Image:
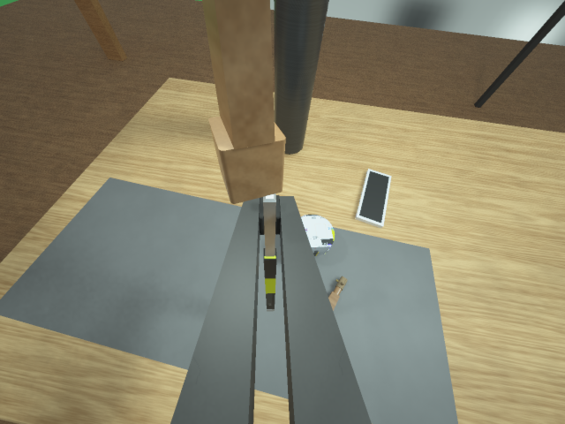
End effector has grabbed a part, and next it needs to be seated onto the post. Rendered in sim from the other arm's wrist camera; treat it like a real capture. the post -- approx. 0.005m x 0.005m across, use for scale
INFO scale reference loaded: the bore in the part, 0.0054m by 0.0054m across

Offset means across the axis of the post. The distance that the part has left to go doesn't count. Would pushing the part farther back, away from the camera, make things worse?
No
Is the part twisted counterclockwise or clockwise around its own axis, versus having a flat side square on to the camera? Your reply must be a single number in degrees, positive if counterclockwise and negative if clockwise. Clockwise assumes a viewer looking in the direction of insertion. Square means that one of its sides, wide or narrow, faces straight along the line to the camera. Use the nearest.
+12.3
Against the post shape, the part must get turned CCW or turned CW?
CW
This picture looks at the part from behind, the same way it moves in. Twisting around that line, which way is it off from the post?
Counterclockwise.
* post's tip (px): (269, 195)
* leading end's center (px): (250, 181)
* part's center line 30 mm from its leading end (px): (237, 48)
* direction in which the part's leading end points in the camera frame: [-0.04, 0.64, 0.77]
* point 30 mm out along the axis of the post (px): (268, 120)
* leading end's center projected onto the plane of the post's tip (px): (254, 220)
